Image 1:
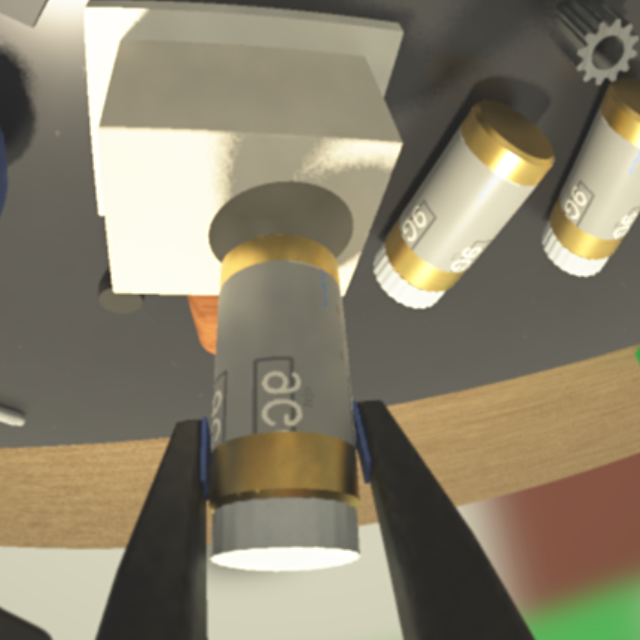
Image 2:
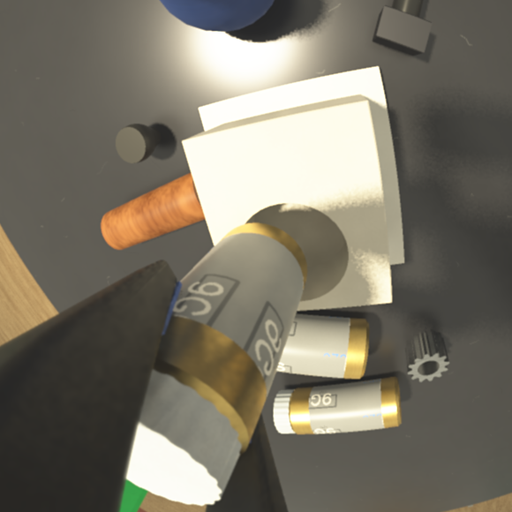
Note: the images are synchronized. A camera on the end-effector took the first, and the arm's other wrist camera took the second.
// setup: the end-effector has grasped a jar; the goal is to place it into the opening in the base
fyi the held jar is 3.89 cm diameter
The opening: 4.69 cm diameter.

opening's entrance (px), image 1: (281, 235)
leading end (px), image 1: (279, 269)
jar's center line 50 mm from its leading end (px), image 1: (282, 408)
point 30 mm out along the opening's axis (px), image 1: (292, 313)
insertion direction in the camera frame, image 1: [-0.08, -0.73, 0.68]
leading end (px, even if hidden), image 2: (261, 265)
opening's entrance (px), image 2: (291, 256)
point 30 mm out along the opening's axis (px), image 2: (277, 300)
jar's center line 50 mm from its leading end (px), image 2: (215, 341)
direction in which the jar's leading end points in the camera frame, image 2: [0.31, -0.29, 0.91]
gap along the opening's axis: 0.0038 m
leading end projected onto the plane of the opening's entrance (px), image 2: (263, 260)
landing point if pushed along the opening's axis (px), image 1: (278, 260)

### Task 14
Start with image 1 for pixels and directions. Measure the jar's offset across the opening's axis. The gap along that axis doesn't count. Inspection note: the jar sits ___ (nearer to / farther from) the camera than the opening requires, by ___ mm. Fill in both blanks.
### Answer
Farther from, 12.2 mm

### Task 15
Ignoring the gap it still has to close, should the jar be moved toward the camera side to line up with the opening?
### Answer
Yes

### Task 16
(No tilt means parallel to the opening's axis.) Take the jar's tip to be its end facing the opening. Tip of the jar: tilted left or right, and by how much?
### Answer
Right by 5°

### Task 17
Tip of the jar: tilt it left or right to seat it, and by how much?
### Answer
Left by 5°
